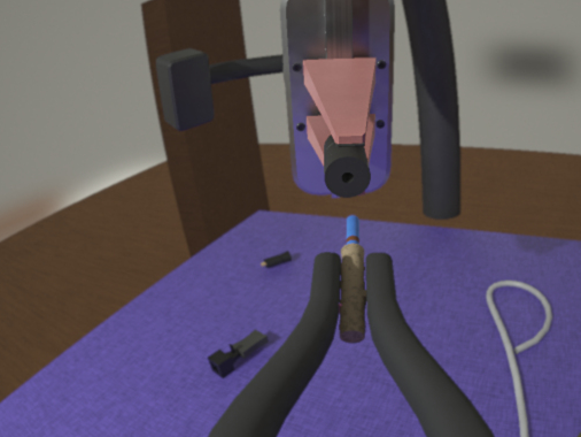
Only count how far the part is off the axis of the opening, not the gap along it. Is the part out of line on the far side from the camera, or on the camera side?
On the far side from the camera, 5.8 mm.

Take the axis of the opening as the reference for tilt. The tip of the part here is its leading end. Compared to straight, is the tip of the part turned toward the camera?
Yes

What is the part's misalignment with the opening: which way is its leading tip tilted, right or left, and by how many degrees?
Right, 5.0 degrees
